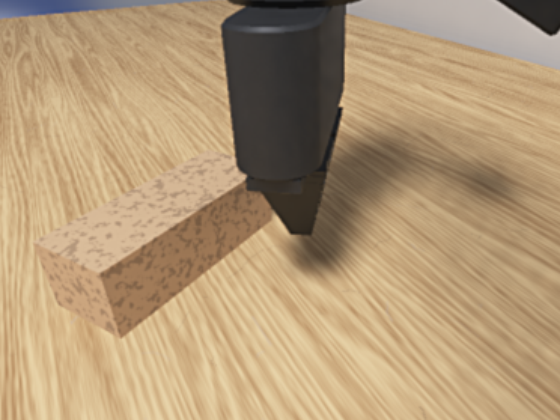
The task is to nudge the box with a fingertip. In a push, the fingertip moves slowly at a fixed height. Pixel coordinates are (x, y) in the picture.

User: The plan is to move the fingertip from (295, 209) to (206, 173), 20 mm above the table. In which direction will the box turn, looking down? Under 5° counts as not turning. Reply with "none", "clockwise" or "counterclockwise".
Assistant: counterclockwise
